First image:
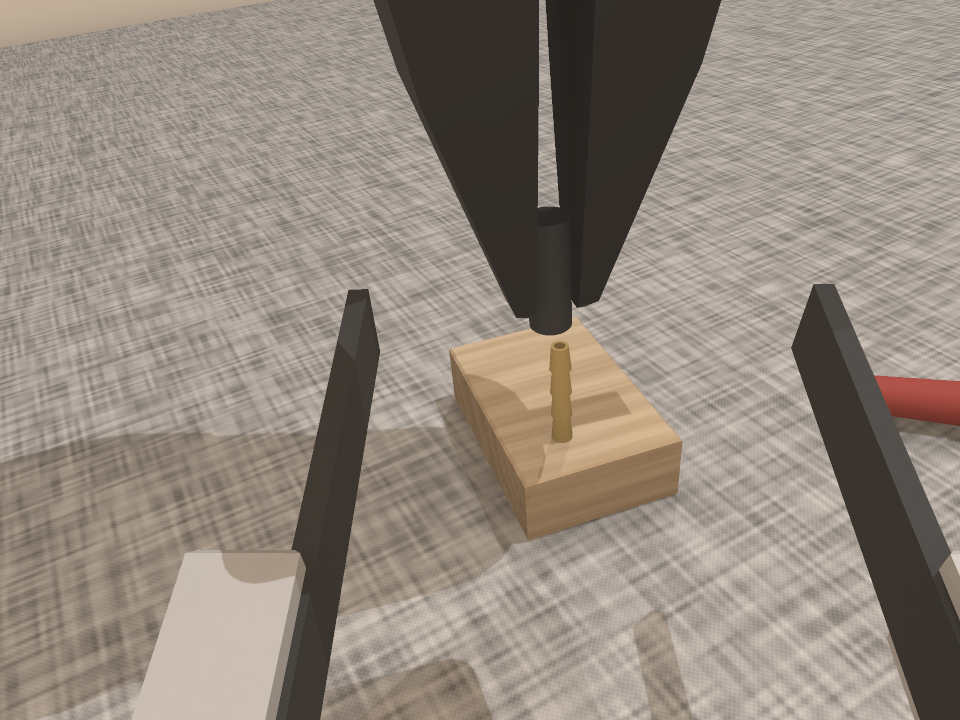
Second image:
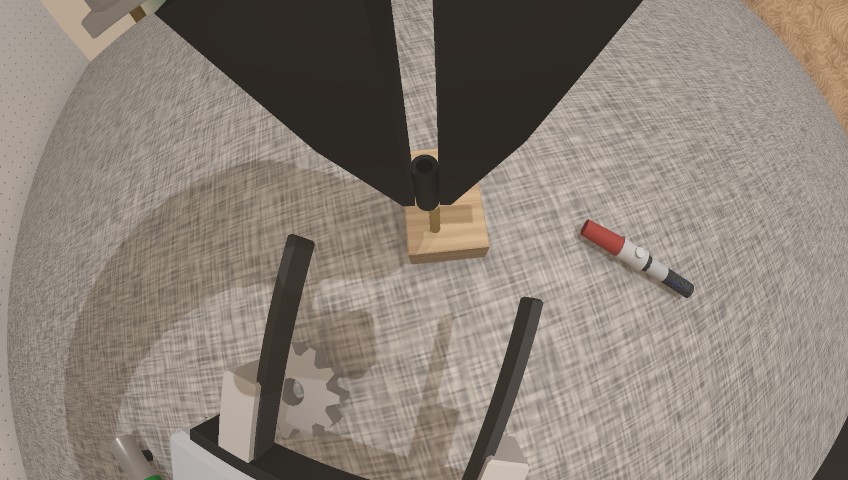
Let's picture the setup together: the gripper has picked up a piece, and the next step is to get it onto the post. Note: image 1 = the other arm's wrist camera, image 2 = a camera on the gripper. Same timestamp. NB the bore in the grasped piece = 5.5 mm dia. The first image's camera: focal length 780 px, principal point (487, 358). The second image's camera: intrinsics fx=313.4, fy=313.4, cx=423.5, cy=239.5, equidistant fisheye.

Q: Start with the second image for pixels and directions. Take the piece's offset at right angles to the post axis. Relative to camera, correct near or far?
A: Far
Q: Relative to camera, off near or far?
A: Near
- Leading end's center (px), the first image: (550, 324)
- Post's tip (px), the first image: (559, 345)
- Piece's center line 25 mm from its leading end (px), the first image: (546, 217)
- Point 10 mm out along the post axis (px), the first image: (558, 307)
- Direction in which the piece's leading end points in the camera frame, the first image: [0.08, 0.82, 0.57]
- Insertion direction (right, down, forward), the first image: [0.07, 0.82, 0.57]
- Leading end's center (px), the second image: (427, 200)
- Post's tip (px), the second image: (434, 205)
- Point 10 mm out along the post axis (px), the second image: (433, 194)
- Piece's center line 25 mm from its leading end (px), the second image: (424, 166)
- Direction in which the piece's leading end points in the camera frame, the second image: [0.05, 0.33, 0.94]
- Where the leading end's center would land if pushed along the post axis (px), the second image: (428, 208)
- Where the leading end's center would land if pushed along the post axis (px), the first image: (551, 351)
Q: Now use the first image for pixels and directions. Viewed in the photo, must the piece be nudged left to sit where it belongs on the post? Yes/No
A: No
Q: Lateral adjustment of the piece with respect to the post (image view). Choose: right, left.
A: Right
